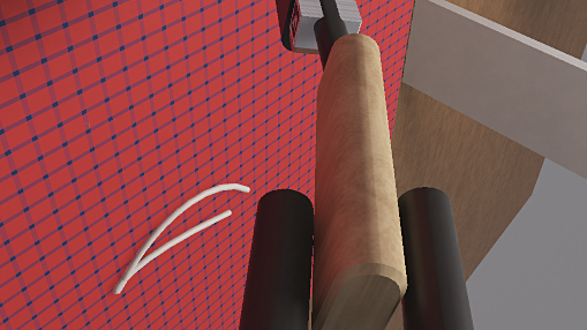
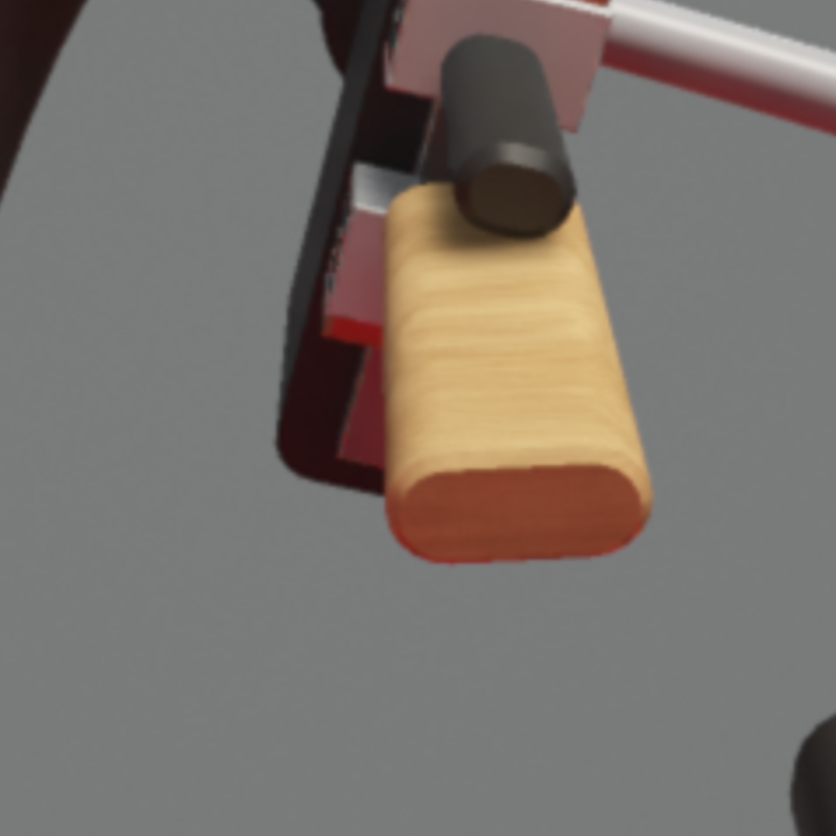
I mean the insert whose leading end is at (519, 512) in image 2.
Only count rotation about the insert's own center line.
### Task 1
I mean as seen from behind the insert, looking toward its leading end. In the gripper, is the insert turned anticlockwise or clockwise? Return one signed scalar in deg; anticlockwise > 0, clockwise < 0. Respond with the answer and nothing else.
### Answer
-17.6
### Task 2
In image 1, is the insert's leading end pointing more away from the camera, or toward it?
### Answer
away
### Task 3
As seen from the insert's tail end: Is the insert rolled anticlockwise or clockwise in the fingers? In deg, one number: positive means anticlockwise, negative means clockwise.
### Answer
-17.6
